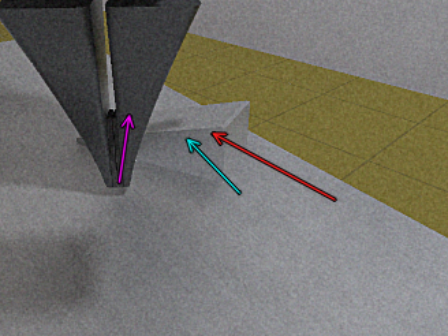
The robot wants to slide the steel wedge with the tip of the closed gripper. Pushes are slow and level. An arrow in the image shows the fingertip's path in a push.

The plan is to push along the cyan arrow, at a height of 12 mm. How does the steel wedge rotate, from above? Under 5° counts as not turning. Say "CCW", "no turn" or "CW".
CCW
